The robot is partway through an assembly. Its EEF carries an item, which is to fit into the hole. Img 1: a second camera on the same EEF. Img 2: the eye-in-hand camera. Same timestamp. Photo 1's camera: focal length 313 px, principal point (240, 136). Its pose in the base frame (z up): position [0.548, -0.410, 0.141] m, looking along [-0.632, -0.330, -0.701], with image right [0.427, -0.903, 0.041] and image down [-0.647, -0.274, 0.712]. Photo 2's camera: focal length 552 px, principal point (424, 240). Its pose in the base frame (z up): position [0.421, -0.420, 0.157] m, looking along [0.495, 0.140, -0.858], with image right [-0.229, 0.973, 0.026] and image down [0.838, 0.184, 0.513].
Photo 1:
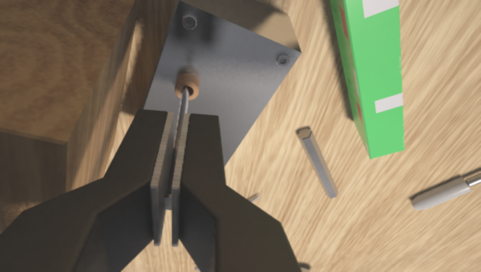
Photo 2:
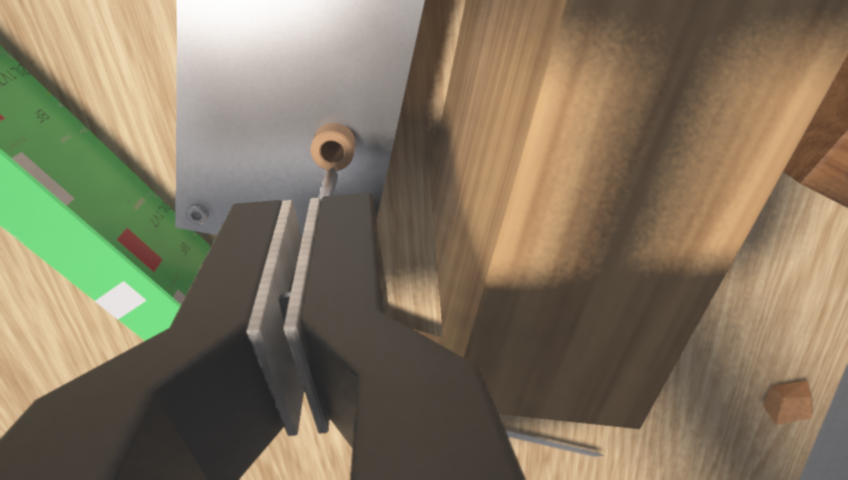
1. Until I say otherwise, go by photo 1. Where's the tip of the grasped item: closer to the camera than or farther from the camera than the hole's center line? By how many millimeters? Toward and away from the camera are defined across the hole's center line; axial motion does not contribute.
Closer, 3.1 mm
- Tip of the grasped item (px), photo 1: (186, 87)
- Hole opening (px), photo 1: (186, 91)
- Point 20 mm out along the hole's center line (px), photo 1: (182, 125)
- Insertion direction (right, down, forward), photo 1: [-0.04, -0.71, 0.70]
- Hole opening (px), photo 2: (332, 152)
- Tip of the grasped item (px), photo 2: (333, 167)
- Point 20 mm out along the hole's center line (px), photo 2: (320, 190)
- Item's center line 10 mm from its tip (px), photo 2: (328, 186)
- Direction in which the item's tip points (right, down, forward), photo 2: [-0.03, -0.51, 0.86]
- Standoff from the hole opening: 1.6 mm
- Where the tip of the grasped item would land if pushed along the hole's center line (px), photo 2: (334, 164)
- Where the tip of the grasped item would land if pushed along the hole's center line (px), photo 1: (186, 85)
